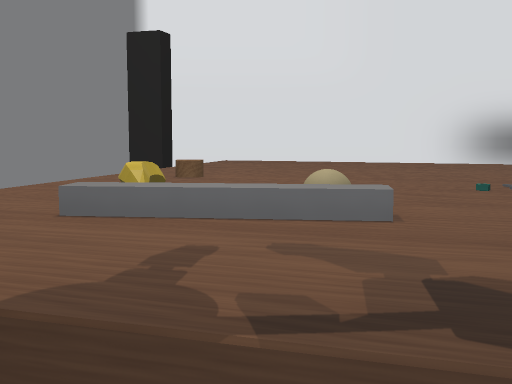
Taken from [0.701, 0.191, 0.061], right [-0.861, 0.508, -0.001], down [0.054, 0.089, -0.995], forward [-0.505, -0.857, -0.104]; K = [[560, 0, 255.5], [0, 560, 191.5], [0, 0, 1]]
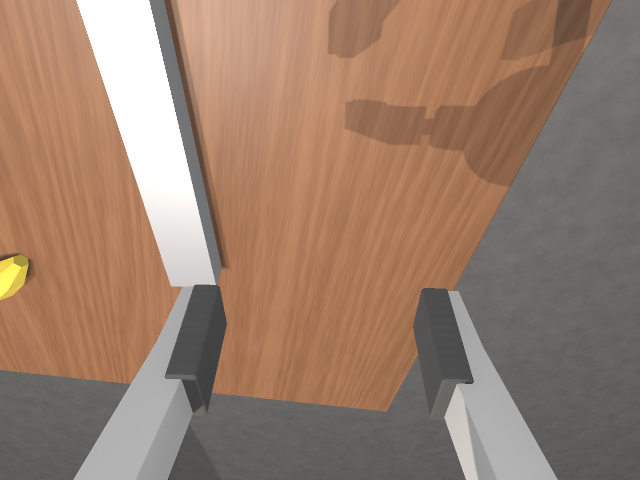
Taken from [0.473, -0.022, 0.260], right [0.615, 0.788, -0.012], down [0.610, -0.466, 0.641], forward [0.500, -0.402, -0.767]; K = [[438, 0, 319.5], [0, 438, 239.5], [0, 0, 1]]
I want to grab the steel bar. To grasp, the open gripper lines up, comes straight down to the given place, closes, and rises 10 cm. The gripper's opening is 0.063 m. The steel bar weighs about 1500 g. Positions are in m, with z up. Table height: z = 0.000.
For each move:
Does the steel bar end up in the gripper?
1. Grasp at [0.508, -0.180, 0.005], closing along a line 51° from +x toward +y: Yes.
